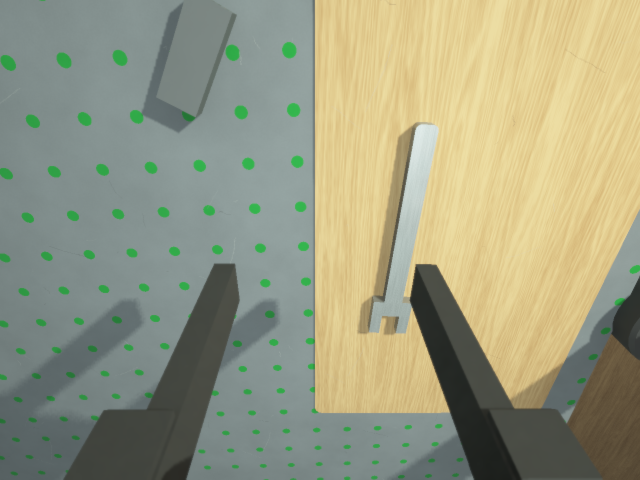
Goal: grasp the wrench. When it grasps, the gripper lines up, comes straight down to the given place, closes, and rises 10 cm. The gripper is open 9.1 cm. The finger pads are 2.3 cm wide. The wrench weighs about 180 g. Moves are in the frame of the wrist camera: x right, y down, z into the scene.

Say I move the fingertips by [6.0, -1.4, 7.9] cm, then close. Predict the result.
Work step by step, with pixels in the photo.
Open fingertips: [343, 249] and [464, 250]
Their height above the table: 0.5 cm
Way in: clear.
The fingers overlap it by 0.4 cm from their tips.
Width at the pads: 1.4 cm
Once gripped, the pads press on it head-on.
Weight: about 180 g
Center of mass: [401, 252], 0.3 cm horizontally from the middle of where it's gripped
The pads can hold that.
Answer: It's held firmly, and lifts cleanly.

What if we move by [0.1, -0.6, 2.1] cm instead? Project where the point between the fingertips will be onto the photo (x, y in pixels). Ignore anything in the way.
[327, 266]

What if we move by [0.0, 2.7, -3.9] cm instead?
[326, 358]
